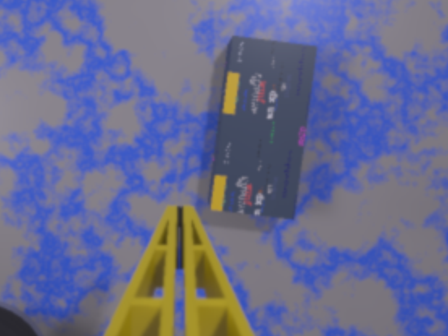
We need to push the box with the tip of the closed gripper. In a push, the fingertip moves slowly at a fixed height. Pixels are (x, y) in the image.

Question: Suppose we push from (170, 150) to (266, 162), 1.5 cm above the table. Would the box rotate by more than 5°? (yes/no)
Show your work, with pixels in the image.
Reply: In the image, it goes mostly right.
The center of mass is at (259, 128).
The push's line passes below the center of mass.
Pushing right, below the center of mass, turns it counterclockwise.
Answer: yes
